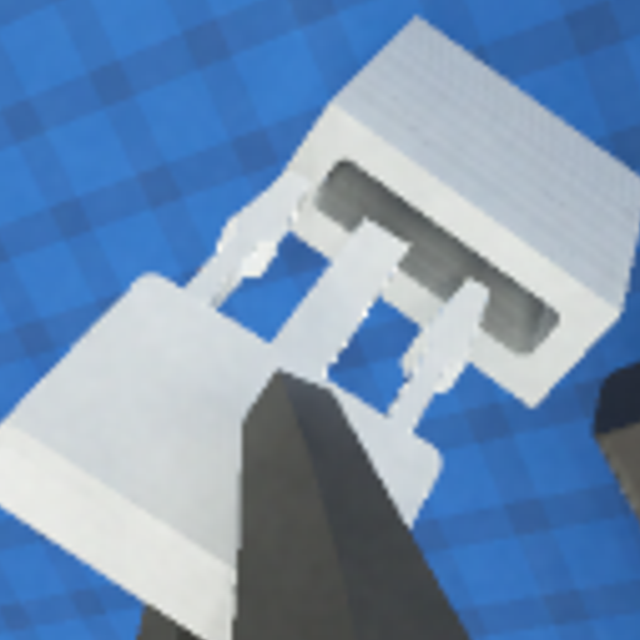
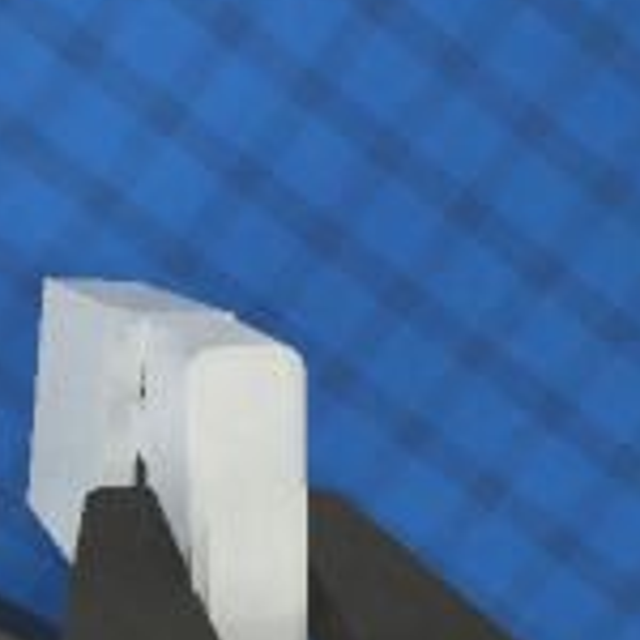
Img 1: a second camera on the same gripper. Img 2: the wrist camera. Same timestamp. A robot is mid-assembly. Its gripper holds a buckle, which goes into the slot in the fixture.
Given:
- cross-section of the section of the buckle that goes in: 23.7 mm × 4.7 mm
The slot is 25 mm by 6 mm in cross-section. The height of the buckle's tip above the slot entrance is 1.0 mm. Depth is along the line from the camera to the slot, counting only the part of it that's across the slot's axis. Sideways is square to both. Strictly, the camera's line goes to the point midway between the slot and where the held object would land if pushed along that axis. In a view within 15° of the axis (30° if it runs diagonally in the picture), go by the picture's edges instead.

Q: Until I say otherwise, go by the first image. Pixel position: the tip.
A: (378, 247)
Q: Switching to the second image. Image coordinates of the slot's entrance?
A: (163, 457)
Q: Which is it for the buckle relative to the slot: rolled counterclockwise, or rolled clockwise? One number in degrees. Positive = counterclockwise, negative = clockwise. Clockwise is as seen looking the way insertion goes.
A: 6.4
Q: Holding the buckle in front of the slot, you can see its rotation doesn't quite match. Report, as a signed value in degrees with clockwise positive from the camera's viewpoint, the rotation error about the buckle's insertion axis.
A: -6.4 degrees
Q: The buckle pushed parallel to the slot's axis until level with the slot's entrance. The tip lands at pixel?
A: (149, 414)
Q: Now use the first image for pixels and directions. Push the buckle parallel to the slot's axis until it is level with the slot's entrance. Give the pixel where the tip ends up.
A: (381, 243)
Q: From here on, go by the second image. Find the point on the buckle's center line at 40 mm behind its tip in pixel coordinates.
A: (235, 525)
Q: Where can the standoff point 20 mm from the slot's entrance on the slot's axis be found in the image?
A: (234, 512)
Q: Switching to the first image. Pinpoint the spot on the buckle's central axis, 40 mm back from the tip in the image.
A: (183, 522)
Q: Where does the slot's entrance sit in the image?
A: (434, 258)
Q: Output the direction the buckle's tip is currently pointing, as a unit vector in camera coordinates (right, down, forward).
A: [0.43, -0.51, 0.75]
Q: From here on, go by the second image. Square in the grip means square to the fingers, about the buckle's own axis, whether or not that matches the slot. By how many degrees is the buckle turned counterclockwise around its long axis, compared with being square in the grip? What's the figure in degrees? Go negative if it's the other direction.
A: 3.9
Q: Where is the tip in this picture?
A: (152, 416)
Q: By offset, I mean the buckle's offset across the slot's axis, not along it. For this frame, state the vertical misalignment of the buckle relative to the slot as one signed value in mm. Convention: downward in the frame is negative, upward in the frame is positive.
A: +5 mm
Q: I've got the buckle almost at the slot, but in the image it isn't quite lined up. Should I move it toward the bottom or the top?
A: bottom
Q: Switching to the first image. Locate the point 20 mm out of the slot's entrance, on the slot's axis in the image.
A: (381, 354)
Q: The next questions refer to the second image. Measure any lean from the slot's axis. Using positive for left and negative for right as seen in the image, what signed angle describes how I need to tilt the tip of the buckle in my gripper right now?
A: 9.5°
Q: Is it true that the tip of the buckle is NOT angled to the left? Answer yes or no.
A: yes
